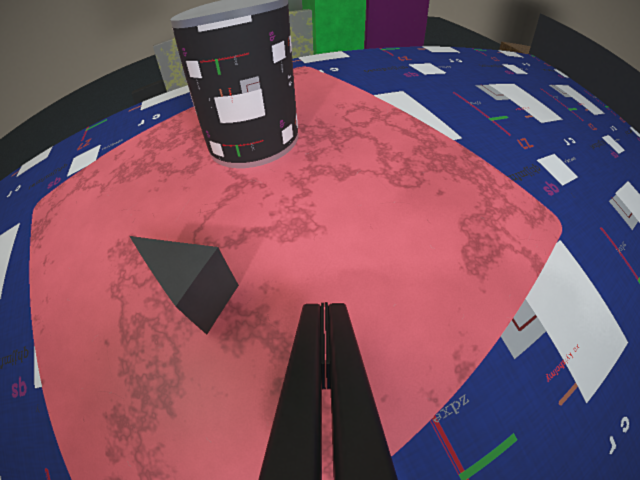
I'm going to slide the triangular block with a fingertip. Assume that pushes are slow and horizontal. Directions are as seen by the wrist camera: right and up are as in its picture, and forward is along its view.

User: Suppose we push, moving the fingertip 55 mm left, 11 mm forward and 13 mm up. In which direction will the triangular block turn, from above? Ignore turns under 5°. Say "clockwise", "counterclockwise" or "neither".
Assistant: neither

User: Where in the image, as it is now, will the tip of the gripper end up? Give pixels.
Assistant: (193, 272)
